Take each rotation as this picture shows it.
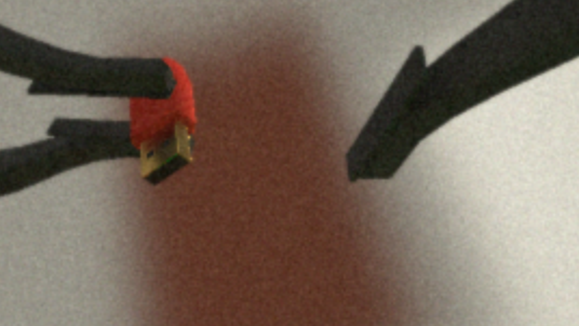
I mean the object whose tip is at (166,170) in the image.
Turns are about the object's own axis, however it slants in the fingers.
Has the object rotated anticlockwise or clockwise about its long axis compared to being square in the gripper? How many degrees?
anticlockwise, 29 deg
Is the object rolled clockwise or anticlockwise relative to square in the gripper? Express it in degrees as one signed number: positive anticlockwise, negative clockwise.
29
